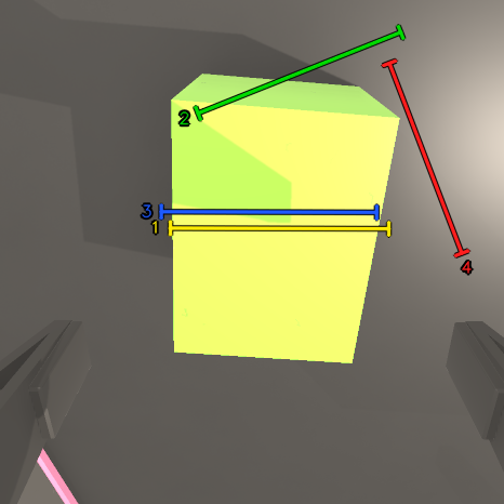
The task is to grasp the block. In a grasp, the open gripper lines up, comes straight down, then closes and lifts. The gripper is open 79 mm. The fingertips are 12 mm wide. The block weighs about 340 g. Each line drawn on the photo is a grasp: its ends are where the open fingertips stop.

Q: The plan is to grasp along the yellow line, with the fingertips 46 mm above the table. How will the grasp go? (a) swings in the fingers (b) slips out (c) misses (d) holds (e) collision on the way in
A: d
